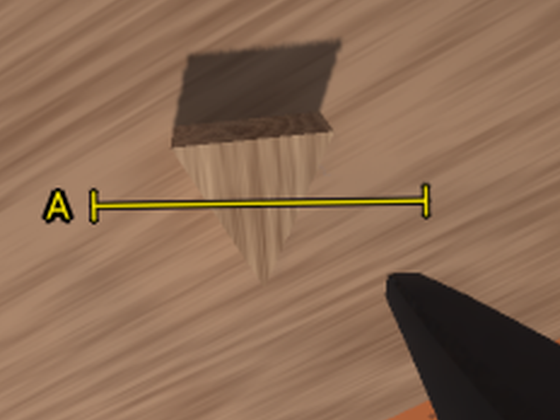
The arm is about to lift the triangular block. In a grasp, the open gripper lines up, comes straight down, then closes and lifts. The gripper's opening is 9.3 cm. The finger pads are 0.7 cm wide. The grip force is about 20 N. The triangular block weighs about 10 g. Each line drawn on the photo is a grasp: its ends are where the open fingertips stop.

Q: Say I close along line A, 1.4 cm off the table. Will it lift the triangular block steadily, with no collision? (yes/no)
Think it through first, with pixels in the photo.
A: Open fingertips: (93, 206) and (426, 200)
Way in: clear.
The fingers overlap it by 0.4 cm from their tips.
Width at the pads: 2.6 cm
Once gripped, the pads press on it about 25° from head-on.
Weight: about 10 g
Center of mass: (253, 178), 0.5 cm horizontally from the middle of where it's gripped
The pads can hold that.
Answer: yes
